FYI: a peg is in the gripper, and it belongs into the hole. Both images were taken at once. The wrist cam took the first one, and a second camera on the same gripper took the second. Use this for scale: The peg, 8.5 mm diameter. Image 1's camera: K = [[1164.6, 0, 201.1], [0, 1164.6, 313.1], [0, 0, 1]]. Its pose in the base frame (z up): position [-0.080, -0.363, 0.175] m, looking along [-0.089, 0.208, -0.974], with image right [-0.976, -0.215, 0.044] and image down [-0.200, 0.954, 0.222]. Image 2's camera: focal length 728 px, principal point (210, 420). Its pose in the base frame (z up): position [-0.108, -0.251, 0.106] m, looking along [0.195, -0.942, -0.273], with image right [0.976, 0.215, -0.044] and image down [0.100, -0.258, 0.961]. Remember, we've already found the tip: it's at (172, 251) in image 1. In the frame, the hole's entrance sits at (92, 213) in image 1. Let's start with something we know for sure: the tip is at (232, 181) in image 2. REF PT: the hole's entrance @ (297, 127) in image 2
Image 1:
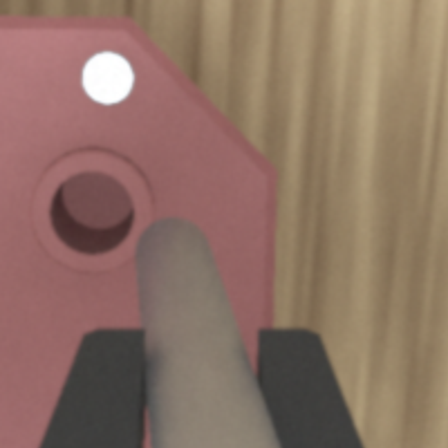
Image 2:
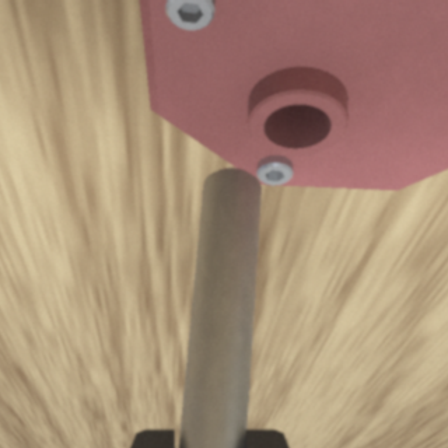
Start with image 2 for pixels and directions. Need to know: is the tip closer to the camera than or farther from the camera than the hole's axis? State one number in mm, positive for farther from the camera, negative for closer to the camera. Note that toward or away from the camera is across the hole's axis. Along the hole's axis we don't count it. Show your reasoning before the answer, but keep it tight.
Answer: Tip at (232, 181), hole at (297, 127)
Gap along the axis ≈ 11.9 mm
Pushed straight in, it lands at (235, 112)
Its miss has a component of 14.8 px closer to the camera
Scale that way ≈ 4.41 px/mm
Offset = 14.8 / 4.41 = 3.4 mm
=> -3.4
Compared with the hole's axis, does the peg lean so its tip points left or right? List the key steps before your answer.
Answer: Tip at (232, 181)
30 mm back along its center line: (218, 369)
If it were straight, that would be at (225, 375)
The difference has a component of 6.1 px left
At about 7.5 px/mm, that's 6.1 / 7.5 = 0.8 mm
Its back end leans asin(0.8 / 30) = 2° that way, so its tip points right
=> right
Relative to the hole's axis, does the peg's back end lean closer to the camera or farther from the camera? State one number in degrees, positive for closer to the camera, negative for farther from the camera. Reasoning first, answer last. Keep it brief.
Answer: Tip at (232, 181)
30 mm back along its center line: (218, 369)
If it were straight, that would be at (225, 375)
The difference has a component of 5.4 px closer to the camera
At about 2.55 px/mm, that's 5.4 / 2.55 = 2.1 mm
Its back end leans asin(2.1 / 30) = 4° that way, so its tip points farther from the camera
=> 4
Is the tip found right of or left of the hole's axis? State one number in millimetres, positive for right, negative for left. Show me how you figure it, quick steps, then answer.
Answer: Tip at (232, 181), hole at (297, 127)
Gap along the axis ≈ 11.9 mm
Pushed straight in, it lands at (235, 112)
Its miss has a component of 62.1 px left
Scale that way ≈ 6.59 px/mm
Offset = 62.1 / 6.59 = 9.4 mm
=> -9.4
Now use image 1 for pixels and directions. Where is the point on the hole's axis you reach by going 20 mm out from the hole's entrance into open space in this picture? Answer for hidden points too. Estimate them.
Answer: (83, 239)
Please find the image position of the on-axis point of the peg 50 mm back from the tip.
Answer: (206, 415)
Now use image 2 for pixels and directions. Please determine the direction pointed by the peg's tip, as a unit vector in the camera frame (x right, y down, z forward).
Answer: [0.07, -0.94, 0.34]
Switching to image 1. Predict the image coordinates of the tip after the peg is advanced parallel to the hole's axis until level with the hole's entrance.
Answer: (170, 235)
